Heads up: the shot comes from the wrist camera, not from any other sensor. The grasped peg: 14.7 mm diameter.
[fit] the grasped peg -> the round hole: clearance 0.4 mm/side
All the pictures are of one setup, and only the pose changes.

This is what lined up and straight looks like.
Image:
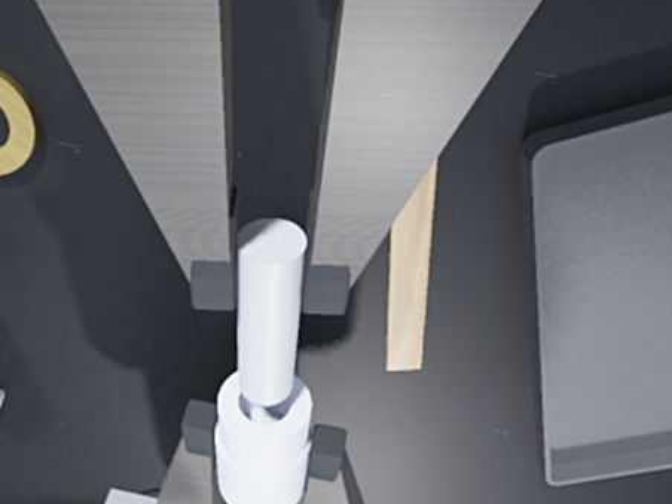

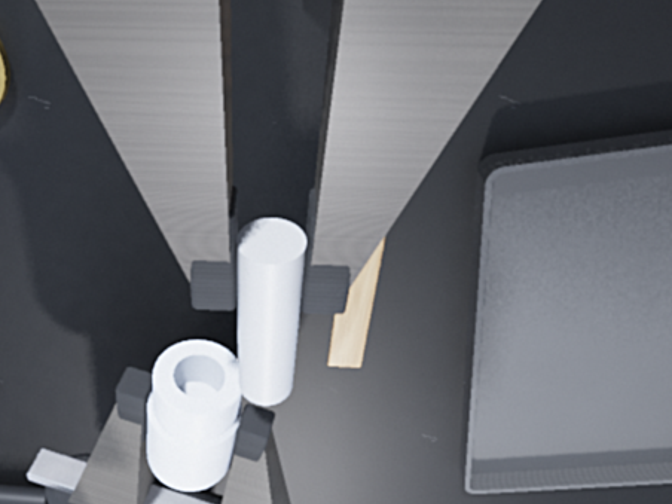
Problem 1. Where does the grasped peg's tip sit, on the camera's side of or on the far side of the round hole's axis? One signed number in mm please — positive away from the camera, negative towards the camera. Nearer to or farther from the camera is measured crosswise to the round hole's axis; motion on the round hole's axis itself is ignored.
-5.3
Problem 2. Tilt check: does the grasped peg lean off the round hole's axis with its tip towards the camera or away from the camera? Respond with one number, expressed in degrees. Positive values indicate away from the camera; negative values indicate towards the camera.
0
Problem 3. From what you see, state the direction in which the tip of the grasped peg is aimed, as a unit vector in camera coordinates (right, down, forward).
[0.01, 0.65, 0.76]

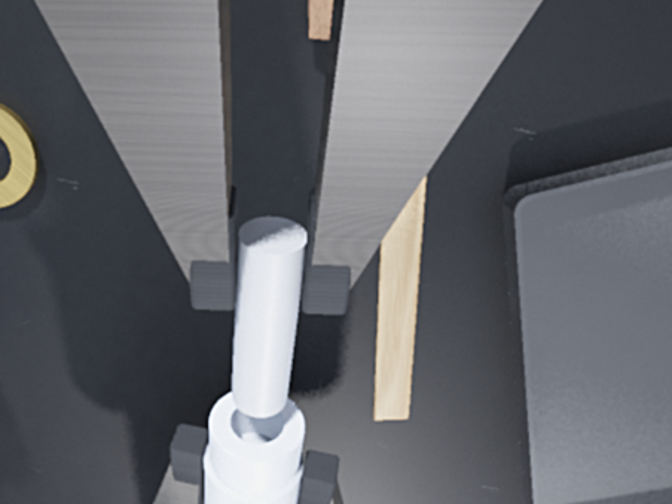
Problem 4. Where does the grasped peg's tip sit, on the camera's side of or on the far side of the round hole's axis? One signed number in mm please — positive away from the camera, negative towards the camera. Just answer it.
+0.2
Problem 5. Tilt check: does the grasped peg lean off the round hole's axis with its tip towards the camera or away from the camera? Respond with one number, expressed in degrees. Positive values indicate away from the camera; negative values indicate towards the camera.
0
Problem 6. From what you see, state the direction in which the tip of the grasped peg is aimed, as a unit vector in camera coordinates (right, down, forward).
[-0.03, 0.74, 0.67]

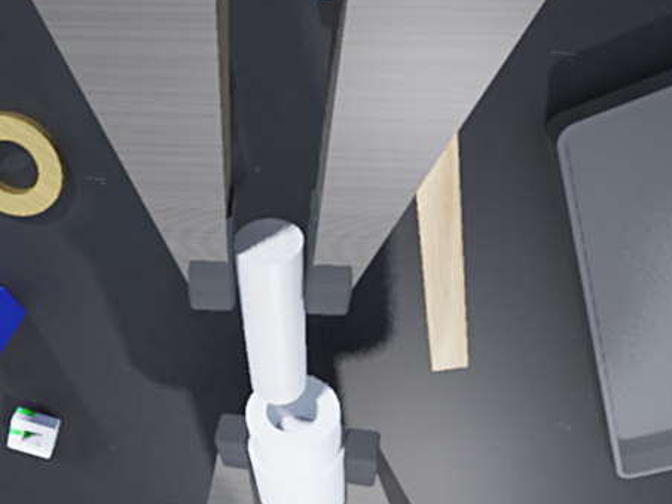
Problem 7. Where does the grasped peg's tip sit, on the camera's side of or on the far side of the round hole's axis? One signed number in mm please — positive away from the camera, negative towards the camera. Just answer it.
+1.5
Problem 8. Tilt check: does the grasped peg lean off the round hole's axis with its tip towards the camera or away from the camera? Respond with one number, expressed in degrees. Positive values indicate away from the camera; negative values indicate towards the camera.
+2
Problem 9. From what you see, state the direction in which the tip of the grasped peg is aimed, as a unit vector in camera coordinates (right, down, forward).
[0.10, 0.64, 0.76]

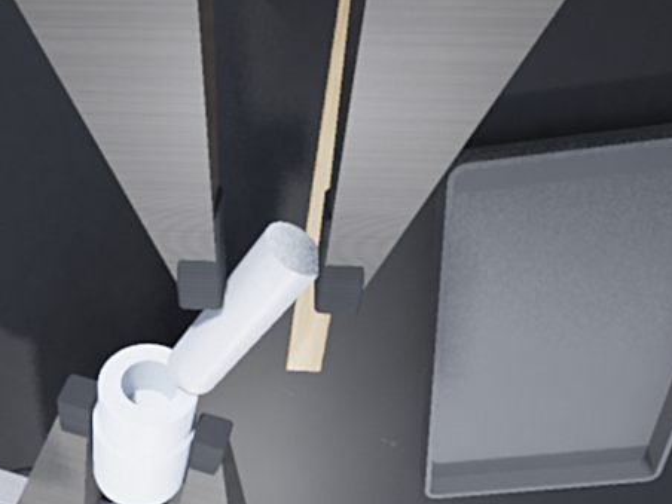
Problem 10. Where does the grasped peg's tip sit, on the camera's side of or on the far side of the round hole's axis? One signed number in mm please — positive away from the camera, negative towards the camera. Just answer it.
+4.2
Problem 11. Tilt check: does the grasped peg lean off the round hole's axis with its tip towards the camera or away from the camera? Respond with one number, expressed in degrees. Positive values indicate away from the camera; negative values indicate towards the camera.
0
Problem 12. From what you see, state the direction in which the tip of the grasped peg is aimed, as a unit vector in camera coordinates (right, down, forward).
[-0.48, 0.55, 0.68]

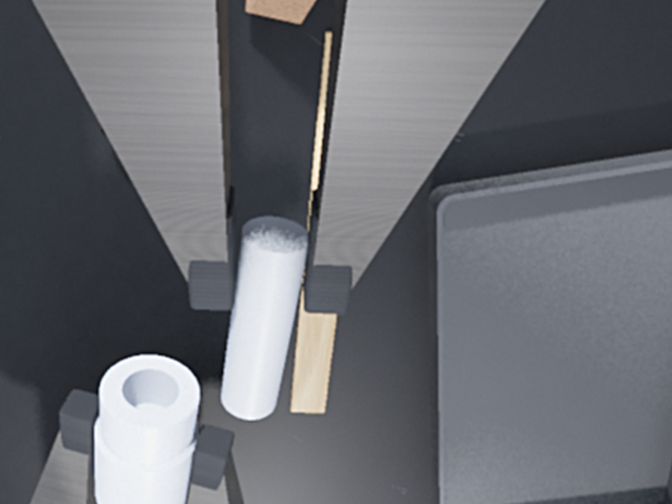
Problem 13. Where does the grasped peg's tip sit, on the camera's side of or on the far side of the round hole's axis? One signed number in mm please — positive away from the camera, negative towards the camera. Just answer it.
-0.8
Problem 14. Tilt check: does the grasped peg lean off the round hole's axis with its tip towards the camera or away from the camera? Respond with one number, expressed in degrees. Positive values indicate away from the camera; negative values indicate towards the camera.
-1
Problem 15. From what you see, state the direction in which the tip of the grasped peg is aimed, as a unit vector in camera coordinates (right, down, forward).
[-0.10, 0.76, 0.64]

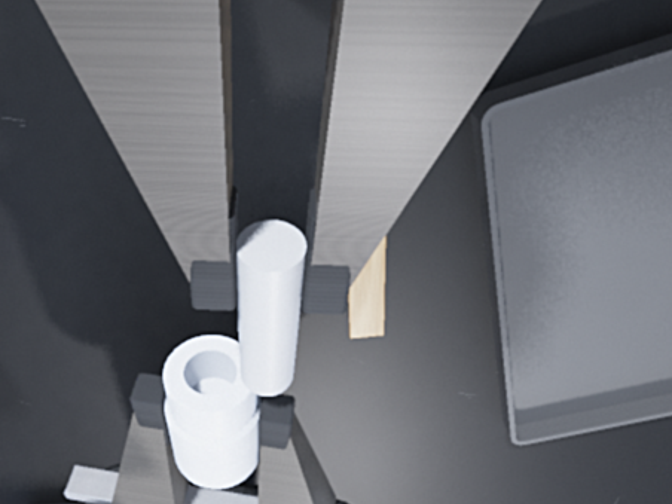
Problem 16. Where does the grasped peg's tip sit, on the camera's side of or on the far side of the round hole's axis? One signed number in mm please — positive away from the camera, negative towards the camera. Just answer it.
-3.3
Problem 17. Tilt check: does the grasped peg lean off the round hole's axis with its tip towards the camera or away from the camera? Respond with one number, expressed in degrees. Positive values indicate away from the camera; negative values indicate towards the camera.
+3
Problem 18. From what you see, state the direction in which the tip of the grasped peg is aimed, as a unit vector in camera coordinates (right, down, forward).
[0.02, 0.58, 0.82]

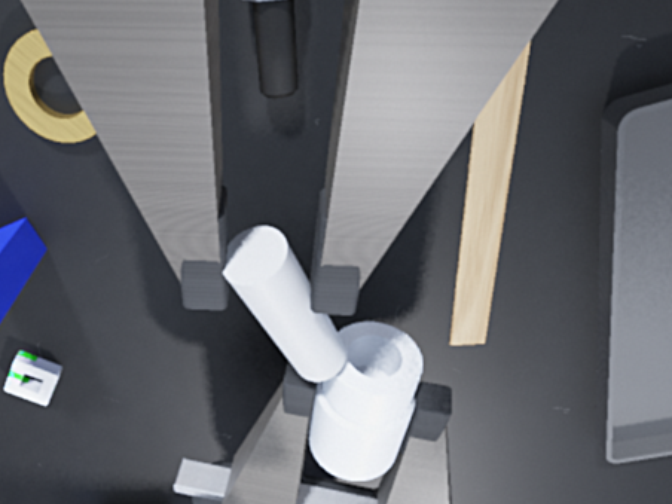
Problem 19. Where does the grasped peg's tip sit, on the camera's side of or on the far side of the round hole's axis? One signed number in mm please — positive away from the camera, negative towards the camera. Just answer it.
-6.7
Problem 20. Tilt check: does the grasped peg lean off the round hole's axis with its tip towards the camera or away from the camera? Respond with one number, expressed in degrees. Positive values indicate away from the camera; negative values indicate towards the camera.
+17
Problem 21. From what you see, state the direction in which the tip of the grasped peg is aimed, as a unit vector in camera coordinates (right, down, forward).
[0.38, 0.45, 0.81]
